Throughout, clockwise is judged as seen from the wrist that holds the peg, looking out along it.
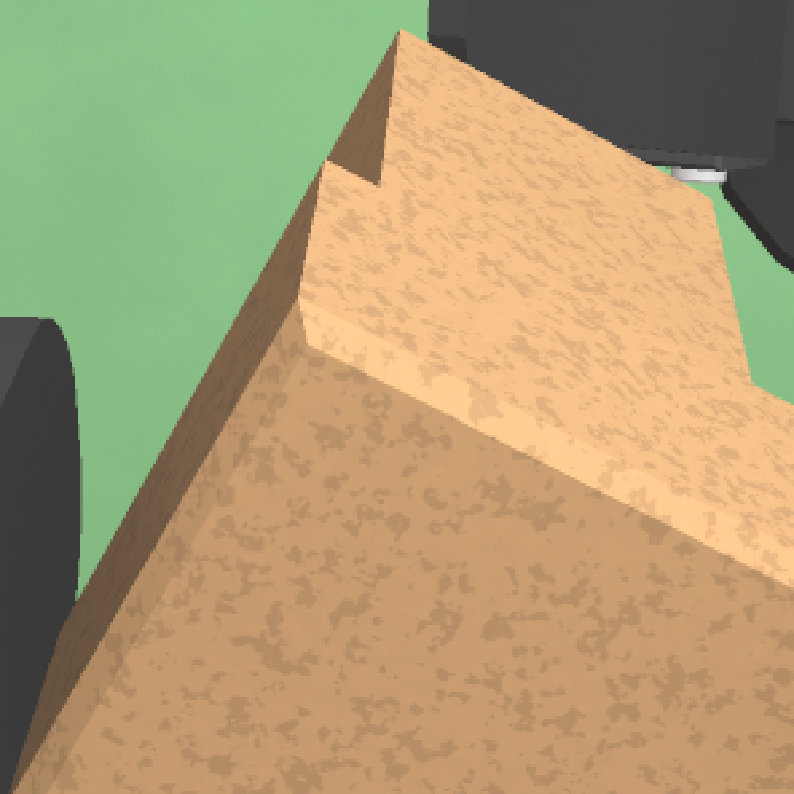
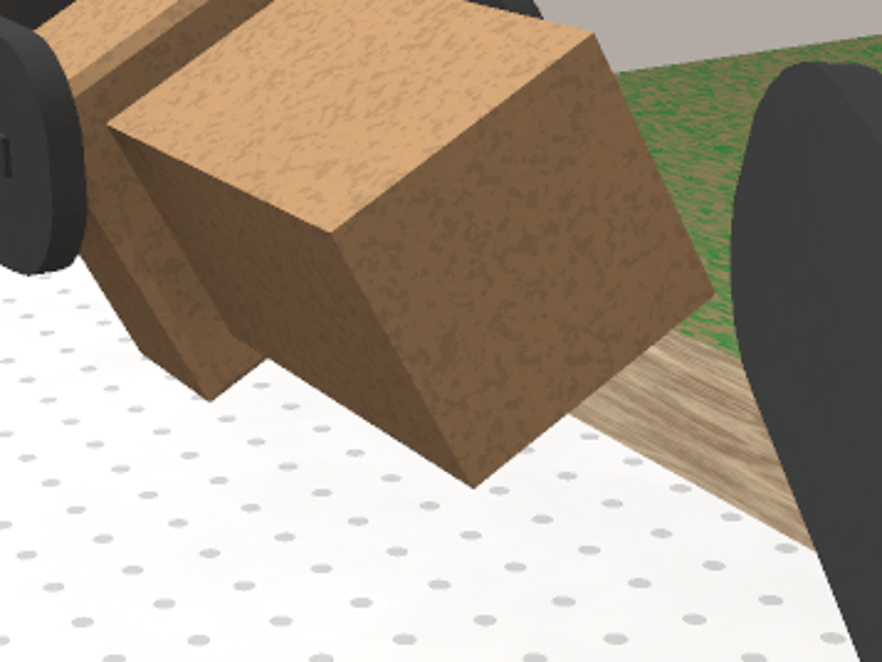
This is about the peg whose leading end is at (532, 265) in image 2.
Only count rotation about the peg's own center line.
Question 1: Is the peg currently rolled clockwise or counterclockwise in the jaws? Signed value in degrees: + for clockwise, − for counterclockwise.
+28

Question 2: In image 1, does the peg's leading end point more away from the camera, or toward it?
away

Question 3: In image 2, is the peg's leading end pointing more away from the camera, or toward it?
toward
